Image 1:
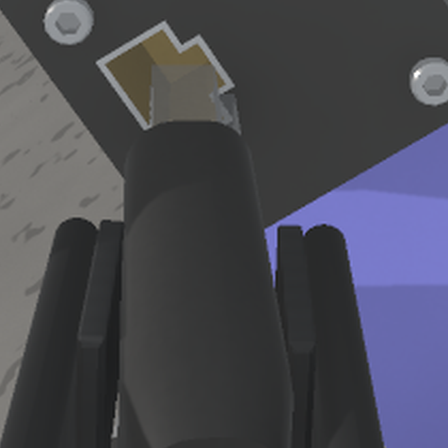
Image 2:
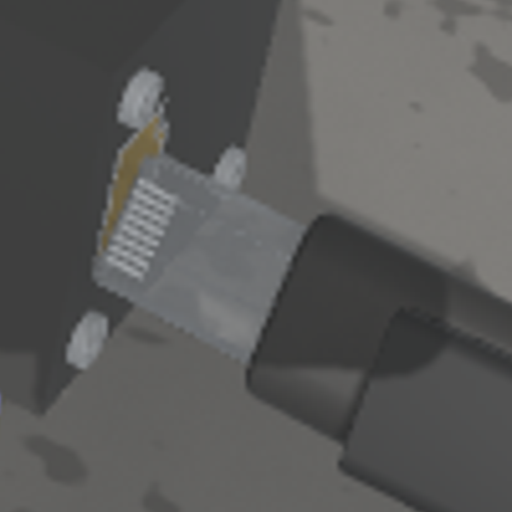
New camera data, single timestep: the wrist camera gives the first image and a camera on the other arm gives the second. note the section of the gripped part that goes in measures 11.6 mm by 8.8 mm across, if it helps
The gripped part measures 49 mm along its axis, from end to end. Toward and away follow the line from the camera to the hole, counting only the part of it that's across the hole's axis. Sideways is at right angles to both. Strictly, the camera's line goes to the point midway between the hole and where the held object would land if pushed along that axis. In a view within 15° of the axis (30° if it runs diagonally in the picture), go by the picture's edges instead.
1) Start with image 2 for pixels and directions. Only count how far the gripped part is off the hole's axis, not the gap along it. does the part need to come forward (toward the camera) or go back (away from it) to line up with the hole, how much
forward, 2.1 mm
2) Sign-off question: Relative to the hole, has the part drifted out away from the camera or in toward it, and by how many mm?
Out away from the camera, 2.1 mm
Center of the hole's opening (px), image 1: (165, 91)
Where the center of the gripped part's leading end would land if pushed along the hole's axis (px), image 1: (181, 112)
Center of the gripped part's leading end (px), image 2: (127, 215)
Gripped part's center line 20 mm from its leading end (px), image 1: (189, 231)
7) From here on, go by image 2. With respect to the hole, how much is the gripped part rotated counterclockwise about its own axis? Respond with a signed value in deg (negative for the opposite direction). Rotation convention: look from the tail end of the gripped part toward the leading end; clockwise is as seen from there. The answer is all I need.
-34.2
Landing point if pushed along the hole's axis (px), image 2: (123, 213)
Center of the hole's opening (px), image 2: (128, 187)
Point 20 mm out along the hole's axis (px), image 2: (341, 299)
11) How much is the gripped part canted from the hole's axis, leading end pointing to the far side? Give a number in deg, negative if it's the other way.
-2.6
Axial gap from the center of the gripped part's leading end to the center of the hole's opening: 0.4 mm
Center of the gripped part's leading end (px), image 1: (181, 114)
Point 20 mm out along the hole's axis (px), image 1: (159, 204)
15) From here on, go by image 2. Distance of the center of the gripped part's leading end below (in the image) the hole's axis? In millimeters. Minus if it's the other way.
2.2
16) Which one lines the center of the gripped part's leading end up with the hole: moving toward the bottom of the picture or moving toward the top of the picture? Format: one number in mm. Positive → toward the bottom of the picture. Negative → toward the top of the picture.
-2.2
